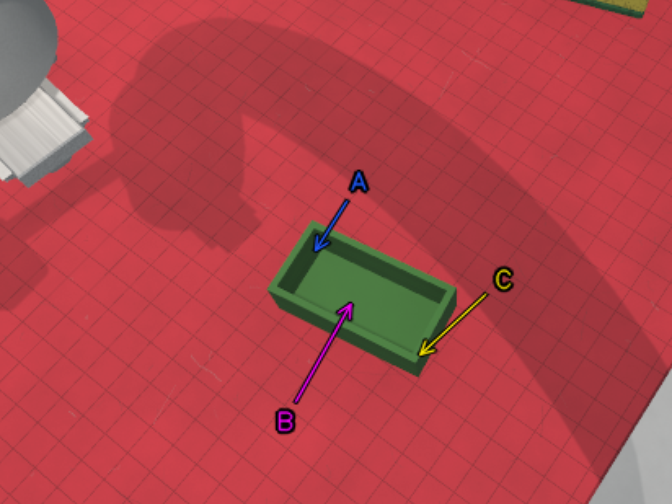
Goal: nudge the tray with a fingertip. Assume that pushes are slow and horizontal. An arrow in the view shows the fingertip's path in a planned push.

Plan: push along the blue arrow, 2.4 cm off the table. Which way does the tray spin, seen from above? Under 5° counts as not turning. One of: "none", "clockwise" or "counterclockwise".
counterclockwise
